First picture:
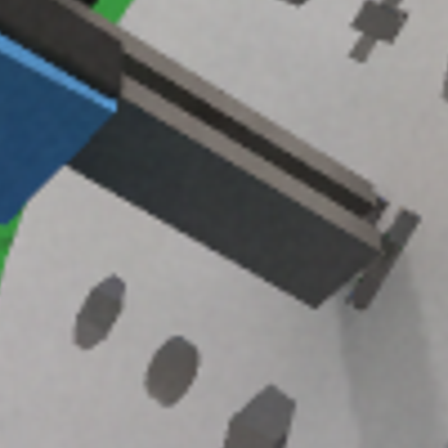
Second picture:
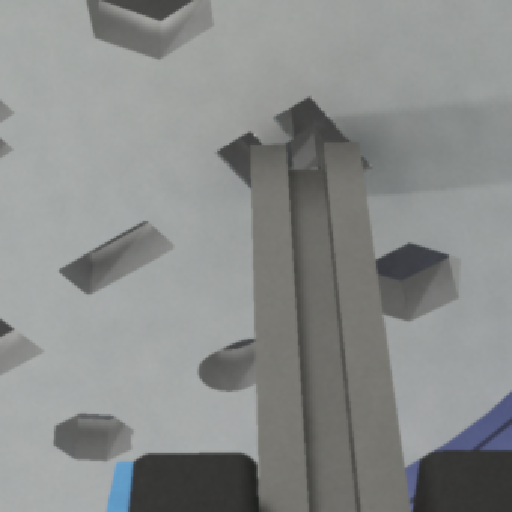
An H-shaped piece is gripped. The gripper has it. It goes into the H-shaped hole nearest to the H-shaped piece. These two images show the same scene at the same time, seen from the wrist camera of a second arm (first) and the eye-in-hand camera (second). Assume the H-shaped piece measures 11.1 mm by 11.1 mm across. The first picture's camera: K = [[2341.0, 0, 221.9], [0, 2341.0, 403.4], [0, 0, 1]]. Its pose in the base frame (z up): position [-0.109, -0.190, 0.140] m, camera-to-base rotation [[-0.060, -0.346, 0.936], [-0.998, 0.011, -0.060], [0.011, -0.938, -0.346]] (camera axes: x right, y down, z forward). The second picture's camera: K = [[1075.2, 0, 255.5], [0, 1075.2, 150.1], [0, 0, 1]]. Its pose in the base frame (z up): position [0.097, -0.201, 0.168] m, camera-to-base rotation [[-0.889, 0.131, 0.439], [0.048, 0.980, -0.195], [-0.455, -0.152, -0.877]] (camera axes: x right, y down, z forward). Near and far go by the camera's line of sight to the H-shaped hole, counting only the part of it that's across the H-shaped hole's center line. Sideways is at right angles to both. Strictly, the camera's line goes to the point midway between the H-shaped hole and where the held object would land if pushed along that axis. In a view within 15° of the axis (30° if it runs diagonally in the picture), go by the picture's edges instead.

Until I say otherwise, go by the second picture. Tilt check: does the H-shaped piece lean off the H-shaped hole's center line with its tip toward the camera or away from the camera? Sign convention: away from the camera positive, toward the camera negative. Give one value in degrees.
-1.0
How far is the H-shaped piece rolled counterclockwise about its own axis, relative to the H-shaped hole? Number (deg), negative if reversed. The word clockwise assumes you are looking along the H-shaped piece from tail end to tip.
-33.8
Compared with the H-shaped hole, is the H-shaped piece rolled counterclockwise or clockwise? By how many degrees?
33.8° clockwise
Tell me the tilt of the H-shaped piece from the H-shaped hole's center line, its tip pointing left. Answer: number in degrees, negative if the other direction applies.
-1.7
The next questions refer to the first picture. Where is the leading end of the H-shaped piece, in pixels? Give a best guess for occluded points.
(344, 247)
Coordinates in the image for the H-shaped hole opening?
(367, 250)
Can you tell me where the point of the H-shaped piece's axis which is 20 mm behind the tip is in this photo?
(206, 164)
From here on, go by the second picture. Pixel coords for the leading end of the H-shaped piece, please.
(304, 182)
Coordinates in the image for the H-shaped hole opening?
(294, 159)
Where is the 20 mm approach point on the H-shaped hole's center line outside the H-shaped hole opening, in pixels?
(310, 299)
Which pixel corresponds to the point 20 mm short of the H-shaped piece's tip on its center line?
(316, 332)
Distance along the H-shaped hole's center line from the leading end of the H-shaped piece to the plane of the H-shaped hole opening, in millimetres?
3.1 mm
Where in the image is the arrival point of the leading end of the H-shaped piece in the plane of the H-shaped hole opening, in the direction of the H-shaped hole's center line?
(302, 163)
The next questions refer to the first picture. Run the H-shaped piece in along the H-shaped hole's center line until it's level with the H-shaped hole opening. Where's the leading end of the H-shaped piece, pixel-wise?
(364, 258)
